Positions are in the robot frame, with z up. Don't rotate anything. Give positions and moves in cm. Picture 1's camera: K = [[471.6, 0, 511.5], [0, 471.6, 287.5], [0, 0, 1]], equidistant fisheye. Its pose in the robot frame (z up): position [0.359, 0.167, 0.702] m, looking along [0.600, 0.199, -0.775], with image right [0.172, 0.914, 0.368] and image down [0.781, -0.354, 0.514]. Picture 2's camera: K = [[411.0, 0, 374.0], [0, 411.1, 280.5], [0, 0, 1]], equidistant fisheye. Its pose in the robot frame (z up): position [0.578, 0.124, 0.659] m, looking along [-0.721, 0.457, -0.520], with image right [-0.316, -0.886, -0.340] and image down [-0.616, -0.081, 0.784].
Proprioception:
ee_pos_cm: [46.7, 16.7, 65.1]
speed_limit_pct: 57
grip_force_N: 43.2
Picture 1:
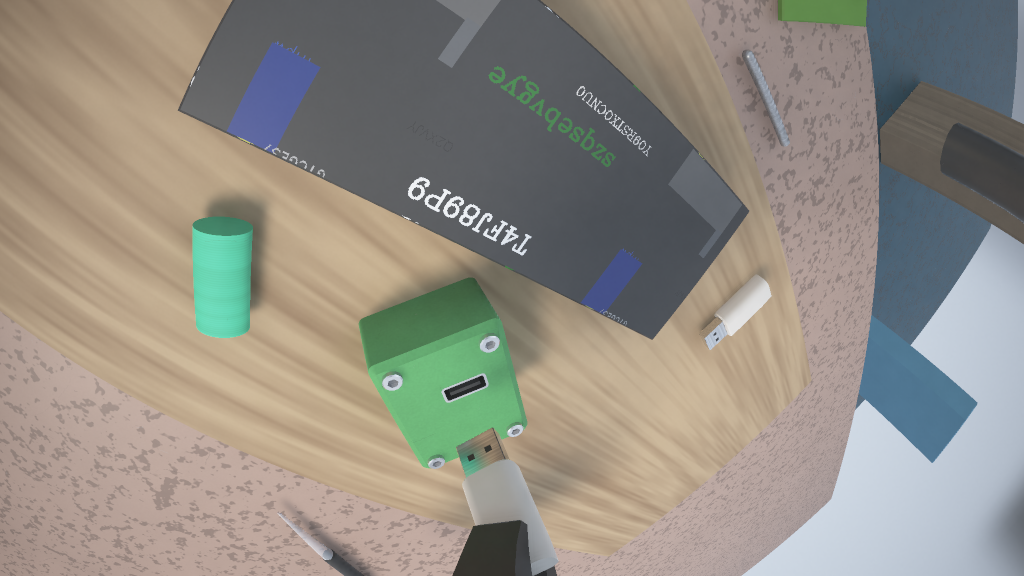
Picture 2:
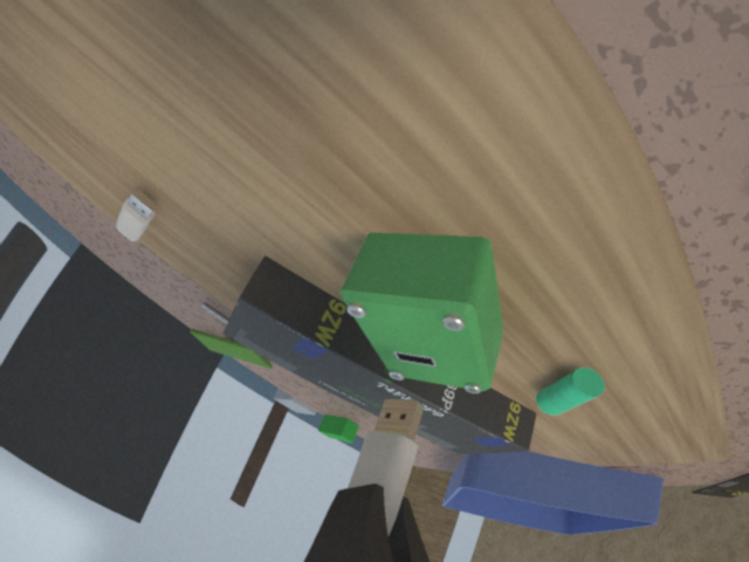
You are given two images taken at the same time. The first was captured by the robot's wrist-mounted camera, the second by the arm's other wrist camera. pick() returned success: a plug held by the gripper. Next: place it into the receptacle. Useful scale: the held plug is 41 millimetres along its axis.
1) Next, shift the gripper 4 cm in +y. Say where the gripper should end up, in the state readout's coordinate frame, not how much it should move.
[46.7, 20.7, 65.1]
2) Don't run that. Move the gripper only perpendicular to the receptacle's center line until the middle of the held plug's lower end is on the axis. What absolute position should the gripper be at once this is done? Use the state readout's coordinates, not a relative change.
[46.3, 17.0, 65.1]
